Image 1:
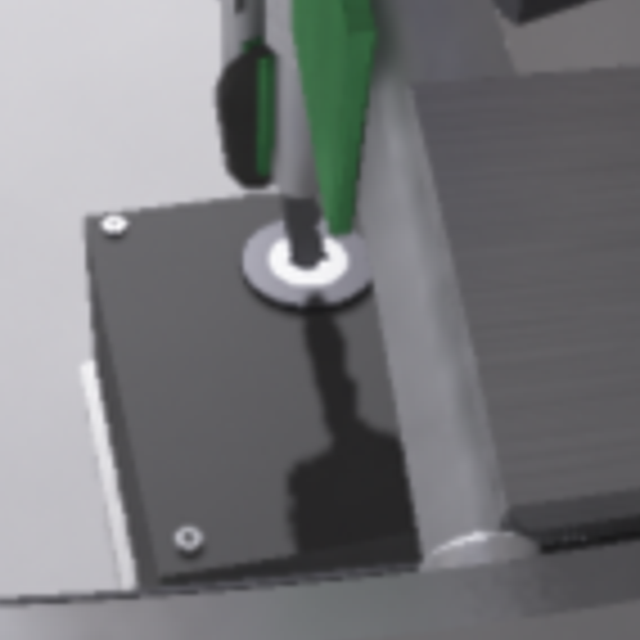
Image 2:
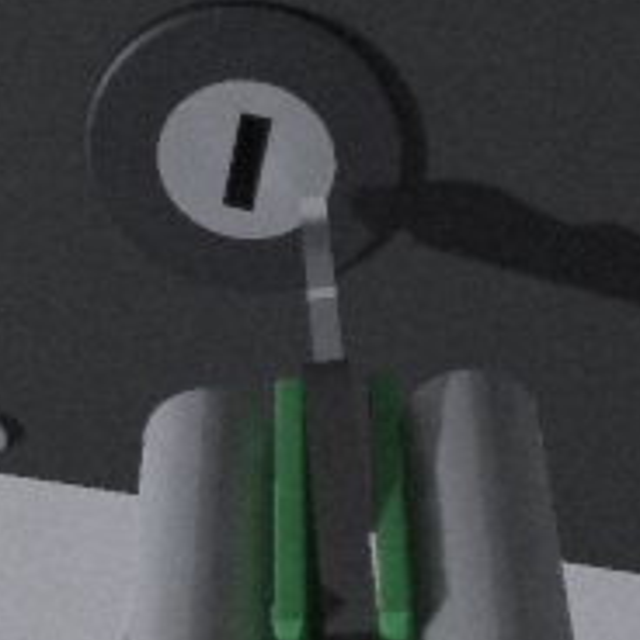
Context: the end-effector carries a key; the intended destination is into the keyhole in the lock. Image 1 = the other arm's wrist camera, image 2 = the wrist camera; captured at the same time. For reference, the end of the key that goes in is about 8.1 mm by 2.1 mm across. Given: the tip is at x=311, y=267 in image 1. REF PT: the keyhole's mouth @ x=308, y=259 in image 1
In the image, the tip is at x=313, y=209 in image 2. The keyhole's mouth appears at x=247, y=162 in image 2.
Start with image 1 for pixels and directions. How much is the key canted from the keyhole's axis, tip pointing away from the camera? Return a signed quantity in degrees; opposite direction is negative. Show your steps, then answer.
Tip at x=311, y=267
10 mm back along its center line: x=307, y=229
If it were straight, that would be at x=313, y=224
The difference has a component of 4.5 px closer to the camera
At about 3.57 px/mm, that's 4.5 / 3.57 = 1.3 mm
Its rear end leans asin(1.3 / 10) = 7° that way, so its tip points farther from the camera
=> 7
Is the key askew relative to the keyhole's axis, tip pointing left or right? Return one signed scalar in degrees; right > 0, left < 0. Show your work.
Tip at x=311, y=267
10 mm back along its center line: x=307, y=229
If it were straight, that would be at x=313, y=224
The difference has a component of 5.6 px left
At about 5.65 px/mm, that's 5.6 / 5.65 = 1.0 mm
Its rear end leans asin(1.0 / 10) = 6° that way, so its tip points right
=> 6
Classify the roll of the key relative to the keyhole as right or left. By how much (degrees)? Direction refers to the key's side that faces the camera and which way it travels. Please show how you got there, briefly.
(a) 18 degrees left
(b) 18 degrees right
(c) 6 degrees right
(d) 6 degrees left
Across its tip, its midline runs from x=305, y=270 to x=316, y=264
Matched to the keyhole, that would run from x=304, y=268 to x=317, y=265
So it's rolled about 18° right
=> b
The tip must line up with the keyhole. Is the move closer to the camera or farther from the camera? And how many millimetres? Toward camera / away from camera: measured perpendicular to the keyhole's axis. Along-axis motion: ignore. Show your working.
Image 1: tip at x=311, y=267, keyhole at x=308, y=259
Image 2: tip at x=313, y=209, keyhole at x=247, y=162
Let g be the gap along the axis, d the offset away from image 1's camera, and s the offset to the right in image 1
s ≈ 0.6 mm
In image 1 it looks -1.3 mm out along the axis: 0.76 g + 0.65 d = -1.3
In image 2 it looks 5.4 mm across the axis (right is positive): -0.91 d + 0.42 s = 5.4
Solving: g = 3.1 mm, d = -5.7 mm
=> Farther, 5.7 mm
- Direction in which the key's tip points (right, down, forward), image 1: [0.14, 0.76, 0.63]
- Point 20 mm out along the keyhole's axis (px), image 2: x=240, y=311
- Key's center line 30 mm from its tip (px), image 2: x=343, y=501
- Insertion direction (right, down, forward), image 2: [-0.06, -0.74, 0.67]
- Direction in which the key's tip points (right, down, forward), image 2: [-0.12, -0.83, 0.55]
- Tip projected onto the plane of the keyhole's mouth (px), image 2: x=313, y=188
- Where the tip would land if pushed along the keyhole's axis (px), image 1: x=310, y=280
